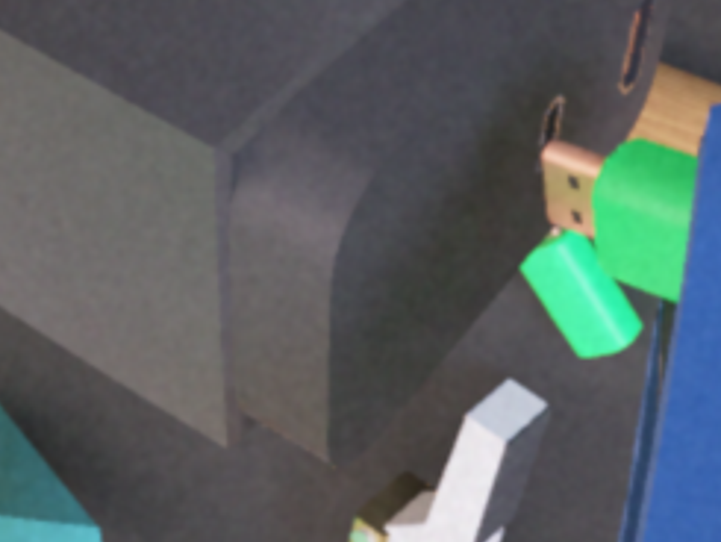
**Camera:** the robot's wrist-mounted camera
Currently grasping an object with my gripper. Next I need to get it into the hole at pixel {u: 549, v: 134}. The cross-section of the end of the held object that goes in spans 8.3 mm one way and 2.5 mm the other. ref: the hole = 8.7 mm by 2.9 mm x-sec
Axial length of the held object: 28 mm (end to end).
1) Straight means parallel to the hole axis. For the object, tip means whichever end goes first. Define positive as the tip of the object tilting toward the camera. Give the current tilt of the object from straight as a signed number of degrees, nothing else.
-15
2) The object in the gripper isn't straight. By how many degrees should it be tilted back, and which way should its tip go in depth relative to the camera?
15°, tip toward the camera
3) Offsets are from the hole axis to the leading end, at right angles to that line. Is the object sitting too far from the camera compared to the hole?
No
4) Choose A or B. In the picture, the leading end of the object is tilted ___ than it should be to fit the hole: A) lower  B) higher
A
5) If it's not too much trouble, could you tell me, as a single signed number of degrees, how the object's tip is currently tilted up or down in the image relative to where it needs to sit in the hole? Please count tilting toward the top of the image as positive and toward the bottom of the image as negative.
-5°
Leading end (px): (552, 180)
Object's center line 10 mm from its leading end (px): (649, 216)
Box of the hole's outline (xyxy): [539, 101, 559, 167]
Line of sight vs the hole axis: 73 degrees
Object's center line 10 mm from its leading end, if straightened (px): (655, 230)
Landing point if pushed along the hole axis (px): (444, 127)
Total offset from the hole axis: 29 mm
